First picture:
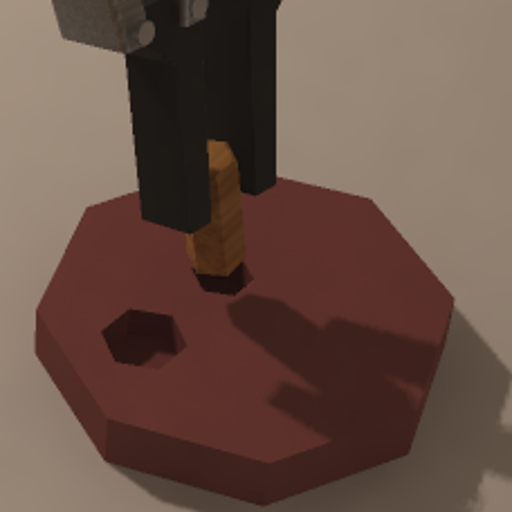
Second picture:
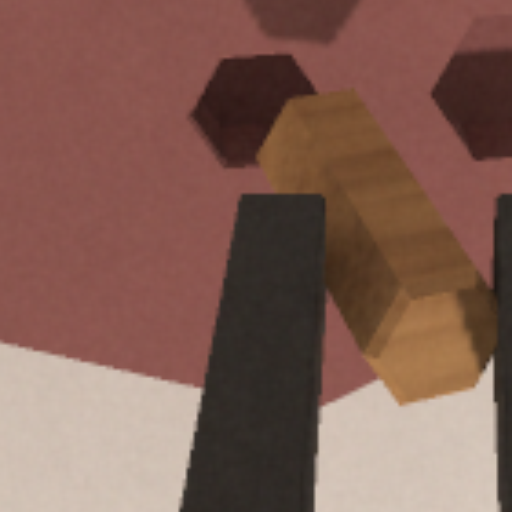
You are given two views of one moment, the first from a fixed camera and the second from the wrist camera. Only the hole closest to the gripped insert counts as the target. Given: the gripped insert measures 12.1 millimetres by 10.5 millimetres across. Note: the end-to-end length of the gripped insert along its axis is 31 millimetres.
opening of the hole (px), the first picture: x=223, y=273
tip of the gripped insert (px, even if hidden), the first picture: x=216, y=256
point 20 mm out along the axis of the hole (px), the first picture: x=230, y=204
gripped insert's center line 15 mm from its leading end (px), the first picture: x=212, y=211
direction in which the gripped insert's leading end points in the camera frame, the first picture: [0.21, 0.60, 0.78]
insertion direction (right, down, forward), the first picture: [0.06, 0.69, 0.72]
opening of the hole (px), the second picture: x=258, y=110
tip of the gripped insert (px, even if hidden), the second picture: x=318, y=141
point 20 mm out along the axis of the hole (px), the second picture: x=279, y=222
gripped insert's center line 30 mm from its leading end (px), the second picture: x=436, y=333
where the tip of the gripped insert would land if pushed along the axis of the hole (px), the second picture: x=307, y=93
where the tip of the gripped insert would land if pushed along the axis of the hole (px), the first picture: x=213, y=288
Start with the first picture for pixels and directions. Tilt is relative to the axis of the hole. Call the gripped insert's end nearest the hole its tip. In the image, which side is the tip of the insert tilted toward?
Right
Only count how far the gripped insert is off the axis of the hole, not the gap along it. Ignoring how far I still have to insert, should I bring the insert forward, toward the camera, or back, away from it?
I should bring it back.
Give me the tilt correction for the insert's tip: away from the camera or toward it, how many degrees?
Toward the camera, 8°
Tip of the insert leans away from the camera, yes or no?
Yes
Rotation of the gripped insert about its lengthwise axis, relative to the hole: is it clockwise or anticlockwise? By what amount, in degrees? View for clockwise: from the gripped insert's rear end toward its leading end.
clockwise, 1 degree
